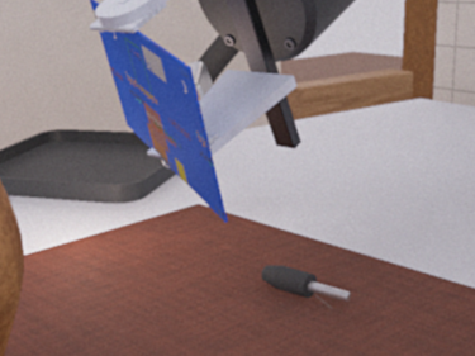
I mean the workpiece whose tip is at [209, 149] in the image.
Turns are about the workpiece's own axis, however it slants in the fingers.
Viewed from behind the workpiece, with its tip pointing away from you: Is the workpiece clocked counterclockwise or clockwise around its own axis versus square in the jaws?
counterclockwise
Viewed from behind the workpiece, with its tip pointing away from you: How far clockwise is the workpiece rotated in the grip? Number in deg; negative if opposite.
-7
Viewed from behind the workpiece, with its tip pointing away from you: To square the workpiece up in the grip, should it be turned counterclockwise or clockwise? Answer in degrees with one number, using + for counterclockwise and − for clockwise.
-7
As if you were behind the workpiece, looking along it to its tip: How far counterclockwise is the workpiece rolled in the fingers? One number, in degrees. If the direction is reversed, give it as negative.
7
